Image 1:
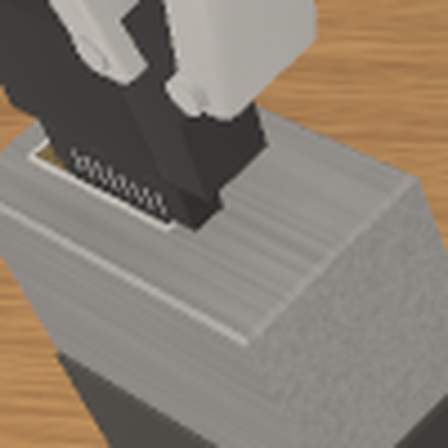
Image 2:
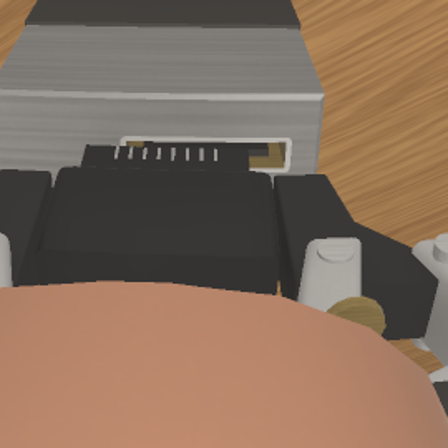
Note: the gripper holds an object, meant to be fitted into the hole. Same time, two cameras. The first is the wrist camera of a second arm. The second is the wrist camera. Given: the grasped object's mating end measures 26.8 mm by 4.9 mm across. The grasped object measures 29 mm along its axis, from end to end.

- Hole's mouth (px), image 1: x=113, y=176
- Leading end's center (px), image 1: x=138, y=183
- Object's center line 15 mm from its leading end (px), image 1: x=98, y=88
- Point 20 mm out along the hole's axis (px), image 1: x=50, y=54
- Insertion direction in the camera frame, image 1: [0.36, 0.54, 0.76]
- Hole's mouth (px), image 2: x=206, y=155
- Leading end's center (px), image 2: x=166, y=158
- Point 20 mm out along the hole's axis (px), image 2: x=208, y=223
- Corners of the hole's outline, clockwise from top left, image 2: x=125, y=140, x=286, y=142, x=284, y=168, x=126, y=166
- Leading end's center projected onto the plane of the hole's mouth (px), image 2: x=167, y=152
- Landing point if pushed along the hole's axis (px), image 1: x=144, y=195
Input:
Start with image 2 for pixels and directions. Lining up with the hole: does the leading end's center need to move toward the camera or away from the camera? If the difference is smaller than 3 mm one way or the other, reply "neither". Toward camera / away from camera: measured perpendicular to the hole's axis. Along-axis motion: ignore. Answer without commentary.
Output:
neither
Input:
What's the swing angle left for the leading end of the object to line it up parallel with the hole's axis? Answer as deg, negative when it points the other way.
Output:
1
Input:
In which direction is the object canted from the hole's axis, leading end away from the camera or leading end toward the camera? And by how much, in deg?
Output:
Toward, 3 degrees
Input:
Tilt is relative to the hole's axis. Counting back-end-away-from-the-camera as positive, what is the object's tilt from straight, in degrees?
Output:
3 degrees
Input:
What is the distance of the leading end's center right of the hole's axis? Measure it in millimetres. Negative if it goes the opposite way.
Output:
-6.6
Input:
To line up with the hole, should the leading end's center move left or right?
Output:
Right
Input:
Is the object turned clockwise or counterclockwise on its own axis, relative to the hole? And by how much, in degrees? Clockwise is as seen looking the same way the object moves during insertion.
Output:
0 degrees
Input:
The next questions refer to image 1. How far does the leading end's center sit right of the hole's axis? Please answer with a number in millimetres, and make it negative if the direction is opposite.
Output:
2.3
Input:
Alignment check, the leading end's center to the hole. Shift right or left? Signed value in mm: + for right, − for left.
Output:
-2.3
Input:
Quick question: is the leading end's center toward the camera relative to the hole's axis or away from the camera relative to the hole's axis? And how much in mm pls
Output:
Toward, 6.2 mm
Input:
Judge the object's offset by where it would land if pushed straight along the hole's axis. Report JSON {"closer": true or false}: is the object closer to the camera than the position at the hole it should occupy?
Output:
{"closer": true}
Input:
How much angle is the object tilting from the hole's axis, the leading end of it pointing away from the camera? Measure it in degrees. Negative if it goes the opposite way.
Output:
0
